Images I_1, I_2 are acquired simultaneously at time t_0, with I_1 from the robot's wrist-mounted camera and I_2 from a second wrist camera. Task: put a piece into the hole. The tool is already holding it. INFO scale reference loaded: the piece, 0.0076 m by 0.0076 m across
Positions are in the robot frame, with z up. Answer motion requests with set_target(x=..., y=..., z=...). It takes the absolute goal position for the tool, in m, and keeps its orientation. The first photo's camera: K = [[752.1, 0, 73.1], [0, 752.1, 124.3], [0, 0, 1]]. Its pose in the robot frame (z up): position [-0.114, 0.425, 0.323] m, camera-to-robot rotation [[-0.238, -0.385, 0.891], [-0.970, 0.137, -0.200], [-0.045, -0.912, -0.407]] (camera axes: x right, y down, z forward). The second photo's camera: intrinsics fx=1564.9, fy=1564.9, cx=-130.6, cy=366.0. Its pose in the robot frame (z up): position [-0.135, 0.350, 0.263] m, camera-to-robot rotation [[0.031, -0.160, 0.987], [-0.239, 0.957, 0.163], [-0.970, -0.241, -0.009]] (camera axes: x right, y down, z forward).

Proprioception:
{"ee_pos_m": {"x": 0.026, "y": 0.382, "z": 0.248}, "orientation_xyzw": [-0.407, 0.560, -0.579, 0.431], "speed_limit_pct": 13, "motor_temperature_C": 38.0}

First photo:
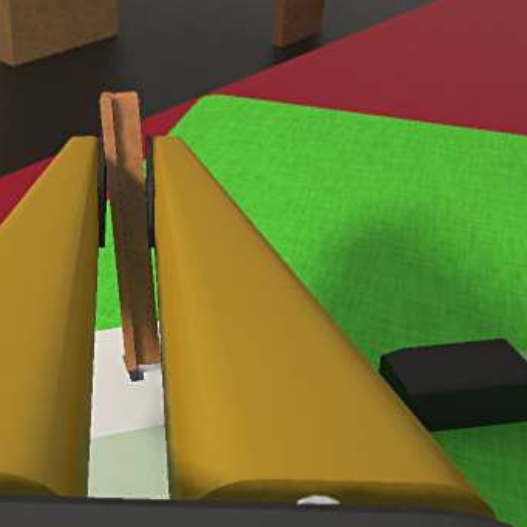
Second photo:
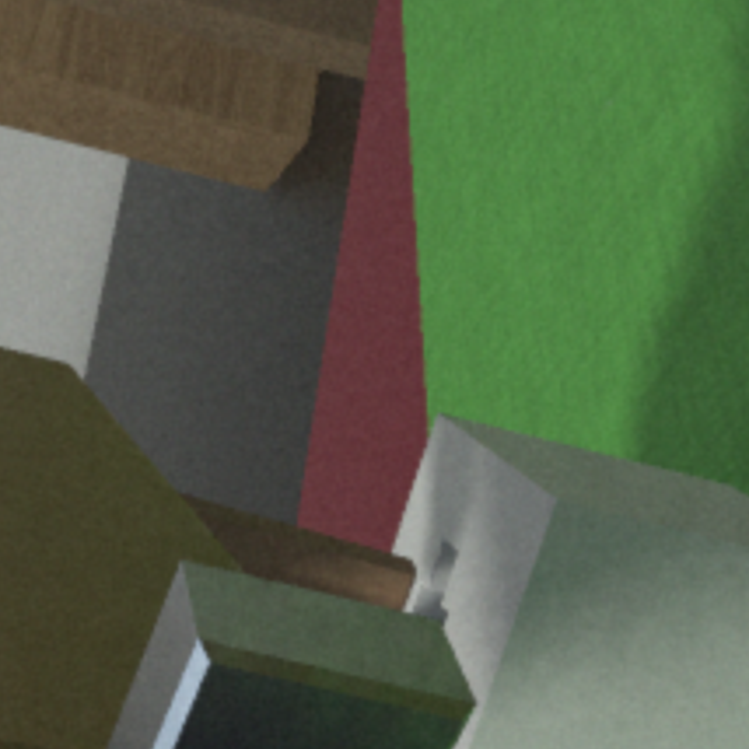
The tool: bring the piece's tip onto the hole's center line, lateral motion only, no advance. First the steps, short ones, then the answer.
Now at {"x": 0.026, "y": 0.382, "z": 0.248}
Move by {"x": 0.003, "y": -0.001, "z": 0.000}
x: 0.026 + 0.003 = 0.029
y: 0.382 - 0.001 = 0.381
z: 0.248 + 0.000 = 0.248
=> set_target(x=0.029, y=0.381, z=0.248)
